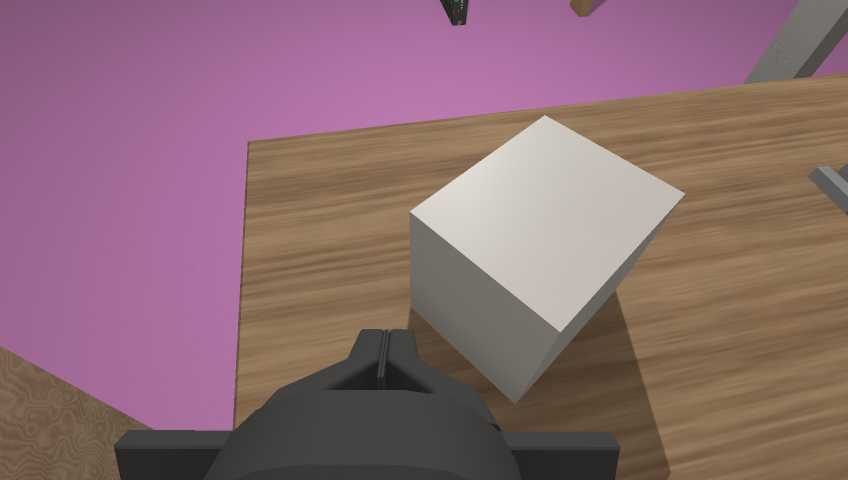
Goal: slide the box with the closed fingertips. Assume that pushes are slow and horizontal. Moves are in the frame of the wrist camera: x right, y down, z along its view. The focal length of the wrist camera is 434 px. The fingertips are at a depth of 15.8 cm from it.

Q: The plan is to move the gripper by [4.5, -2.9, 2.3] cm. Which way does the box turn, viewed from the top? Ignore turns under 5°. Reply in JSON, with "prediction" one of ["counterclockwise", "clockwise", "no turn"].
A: {"prediction": "no turn"}

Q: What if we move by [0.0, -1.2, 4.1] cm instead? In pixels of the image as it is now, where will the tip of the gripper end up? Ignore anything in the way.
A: [394, 305]

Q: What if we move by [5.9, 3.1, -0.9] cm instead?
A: [555, 450]
